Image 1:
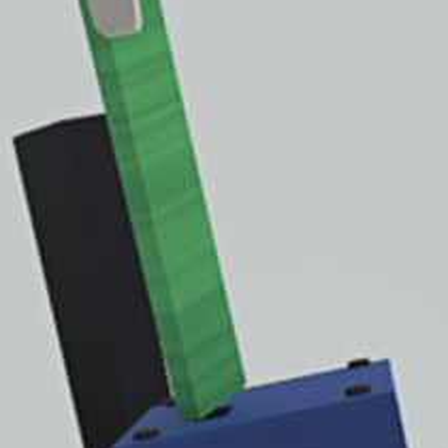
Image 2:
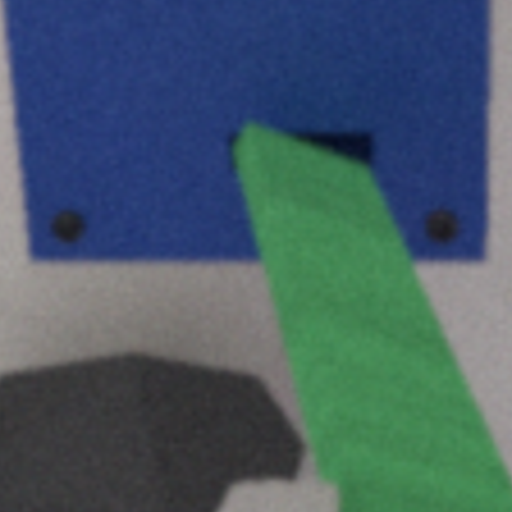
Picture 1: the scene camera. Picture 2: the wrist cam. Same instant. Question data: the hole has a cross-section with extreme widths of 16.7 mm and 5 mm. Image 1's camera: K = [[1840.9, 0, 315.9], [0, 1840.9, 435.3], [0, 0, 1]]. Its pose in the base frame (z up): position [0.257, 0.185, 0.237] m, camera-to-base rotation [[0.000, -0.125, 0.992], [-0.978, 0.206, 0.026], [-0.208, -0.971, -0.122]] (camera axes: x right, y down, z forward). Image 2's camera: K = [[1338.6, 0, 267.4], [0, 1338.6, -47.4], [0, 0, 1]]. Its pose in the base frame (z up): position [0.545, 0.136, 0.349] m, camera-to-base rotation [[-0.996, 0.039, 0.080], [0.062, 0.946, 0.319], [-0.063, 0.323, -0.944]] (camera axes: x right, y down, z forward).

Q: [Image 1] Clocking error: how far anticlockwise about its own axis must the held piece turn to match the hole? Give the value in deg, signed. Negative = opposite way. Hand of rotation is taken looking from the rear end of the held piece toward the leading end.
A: 28

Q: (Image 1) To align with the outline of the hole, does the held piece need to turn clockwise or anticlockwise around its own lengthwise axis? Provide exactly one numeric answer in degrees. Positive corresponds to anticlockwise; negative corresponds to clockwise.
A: 28

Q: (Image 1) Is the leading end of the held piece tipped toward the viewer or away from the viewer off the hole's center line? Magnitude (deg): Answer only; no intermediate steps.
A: Away, 12°

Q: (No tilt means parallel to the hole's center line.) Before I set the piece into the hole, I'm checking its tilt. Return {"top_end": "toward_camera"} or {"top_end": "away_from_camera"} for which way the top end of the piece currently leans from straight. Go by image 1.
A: {"top_end": "toward_camera"}
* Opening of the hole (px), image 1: (214, 413)
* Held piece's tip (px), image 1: (213, 402)
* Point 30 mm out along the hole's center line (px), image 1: (174, 231)
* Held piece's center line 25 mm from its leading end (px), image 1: (179, 255)
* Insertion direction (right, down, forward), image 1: [0.21, 0.97, 0.12]
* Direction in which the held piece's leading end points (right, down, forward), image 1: [0.20, 0.93, 0.32]
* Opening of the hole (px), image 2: (300, 153)
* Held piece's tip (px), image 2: (301, 158)
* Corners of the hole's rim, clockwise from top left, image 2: (228, 134), (371, 134), (372, 172), (230, 173)
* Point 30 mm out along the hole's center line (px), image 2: (288, 298)
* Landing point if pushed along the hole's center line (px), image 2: (301, 151)
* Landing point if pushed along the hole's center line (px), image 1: (216, 412)

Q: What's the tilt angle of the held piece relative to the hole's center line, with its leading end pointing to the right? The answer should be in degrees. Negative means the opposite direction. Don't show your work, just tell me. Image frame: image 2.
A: -12

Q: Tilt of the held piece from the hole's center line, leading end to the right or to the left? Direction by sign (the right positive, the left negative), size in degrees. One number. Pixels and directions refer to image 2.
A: -12
